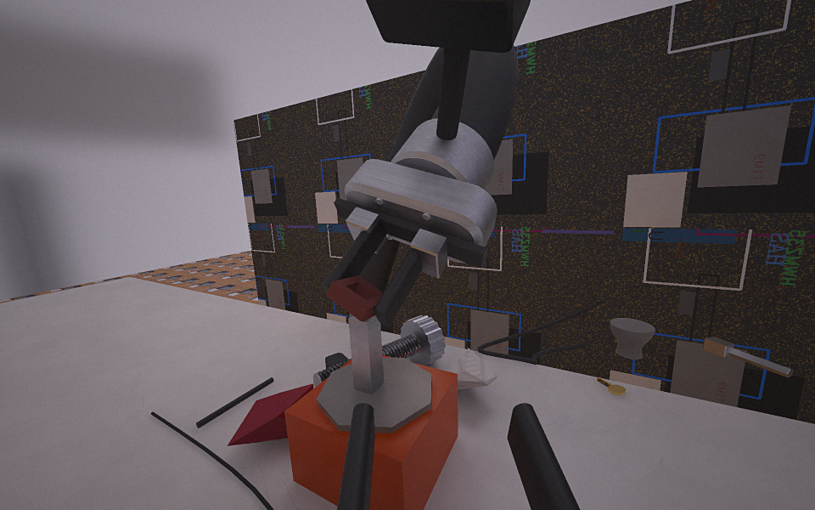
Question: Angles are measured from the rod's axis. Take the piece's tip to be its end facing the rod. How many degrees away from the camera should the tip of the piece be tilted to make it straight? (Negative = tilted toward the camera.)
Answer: -10°
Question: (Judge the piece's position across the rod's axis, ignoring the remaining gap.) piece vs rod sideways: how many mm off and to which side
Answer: 4.0 mm, left
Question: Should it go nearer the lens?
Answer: No
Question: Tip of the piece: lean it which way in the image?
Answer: Right
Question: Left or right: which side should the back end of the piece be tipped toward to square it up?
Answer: Left
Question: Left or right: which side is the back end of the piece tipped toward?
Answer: Right
